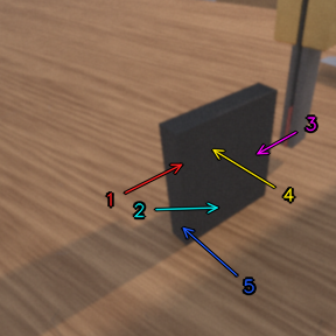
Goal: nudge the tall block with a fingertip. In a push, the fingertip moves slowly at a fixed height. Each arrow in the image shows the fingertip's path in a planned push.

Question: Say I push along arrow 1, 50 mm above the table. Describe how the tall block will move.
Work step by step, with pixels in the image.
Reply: The push goes from (125, 192) to (181, 164).
In the image, it goes mostly right.
The center of mass is at (221, 165). Projected to the push's height, it's at (222, 144).
The push's line passes through the center of mass.
Pushing right, through the center of mass, slides it with almost no turn.
Answer: It slides along with almost no turn.
